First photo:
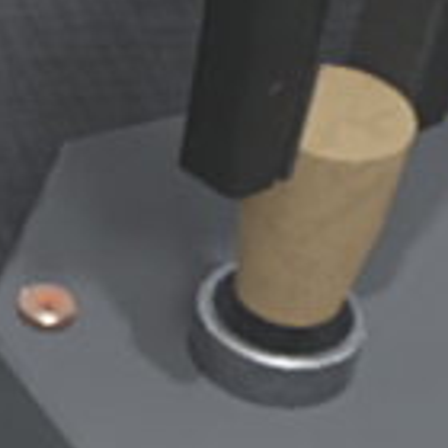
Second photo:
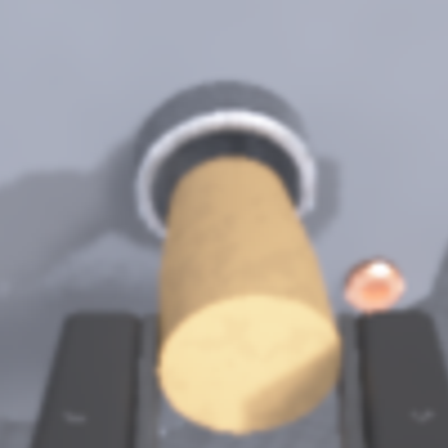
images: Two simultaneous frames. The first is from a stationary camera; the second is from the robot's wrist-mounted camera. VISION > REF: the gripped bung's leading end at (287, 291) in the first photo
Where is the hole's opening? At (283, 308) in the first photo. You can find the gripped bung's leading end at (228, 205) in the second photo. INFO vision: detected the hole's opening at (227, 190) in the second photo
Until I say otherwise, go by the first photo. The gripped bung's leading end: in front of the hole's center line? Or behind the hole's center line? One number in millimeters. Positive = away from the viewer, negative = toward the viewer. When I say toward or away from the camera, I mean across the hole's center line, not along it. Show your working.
The first photo: tip at (287, 291), hole at (283, 308)
The second photo: tip at (228, 205), hole at (227, 190)
Let g be the gap along the axis, d the offset away from the first photo's camera, and s the offset to the right in the first photo
s ≈ 0.0 mm
In the first photo it looks 2.0 mm out along the axis: 0.79 g + 0.61 d = 2.0
In the second photo it looks 0.0 mm across the axis (right is positive): -0.87 d - 0.49 s = 0.0
Solving: g = 2.5 mm, d = 0.0 mm
Answer: 0.0
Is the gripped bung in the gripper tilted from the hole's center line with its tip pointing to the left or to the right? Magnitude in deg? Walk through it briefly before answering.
Tip at (287, 291)
20 mm back along its center line: (327, 146)
If it were straight, that would be at (327, 146)
The difference has a component of 0.0 px to the right
At about 9.41 px/mm, that's 0.0 / 9.41 = 0.0 mm
Its rear end leans asin(0.0 / 20) = 0° that way
Answer: 0 degrees
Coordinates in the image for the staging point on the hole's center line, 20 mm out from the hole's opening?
(322, 164)
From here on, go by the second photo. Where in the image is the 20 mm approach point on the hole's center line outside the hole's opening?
(244, 316)
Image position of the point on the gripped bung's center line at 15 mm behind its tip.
(241, 299)
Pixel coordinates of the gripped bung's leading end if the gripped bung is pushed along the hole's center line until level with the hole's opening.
(226, 191)
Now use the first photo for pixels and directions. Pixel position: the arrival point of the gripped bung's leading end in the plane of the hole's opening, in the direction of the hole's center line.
(283, 308)
